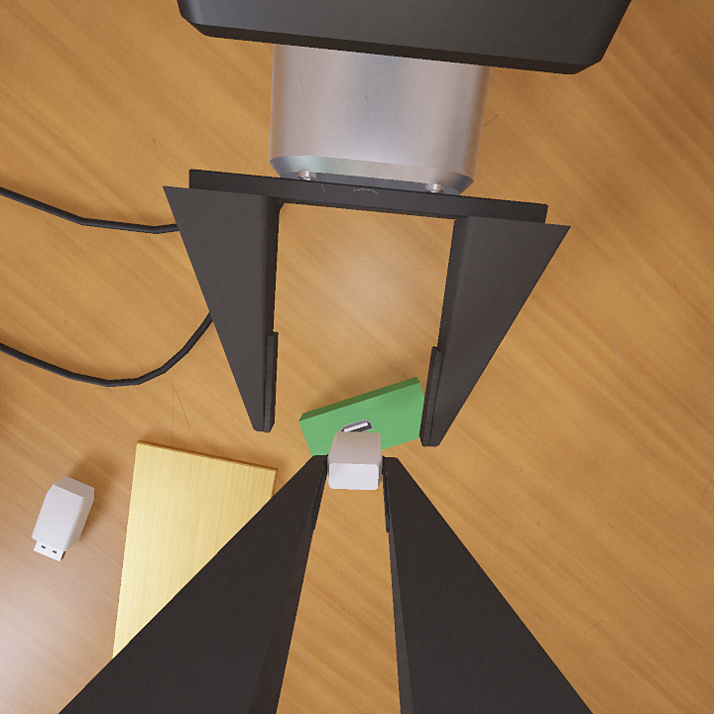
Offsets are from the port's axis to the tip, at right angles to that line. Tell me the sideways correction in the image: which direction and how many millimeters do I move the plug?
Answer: Left, 1.7 mm

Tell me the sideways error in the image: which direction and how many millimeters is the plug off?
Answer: Right, 1.7 mm

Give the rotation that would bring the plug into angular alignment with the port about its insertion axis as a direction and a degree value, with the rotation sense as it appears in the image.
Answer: anticlockwise 20 deg

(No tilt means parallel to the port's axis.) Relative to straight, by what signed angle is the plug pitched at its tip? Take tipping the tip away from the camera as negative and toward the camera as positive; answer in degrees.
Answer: -3°

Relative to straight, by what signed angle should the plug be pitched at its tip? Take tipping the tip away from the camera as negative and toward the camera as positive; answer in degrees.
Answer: +3°
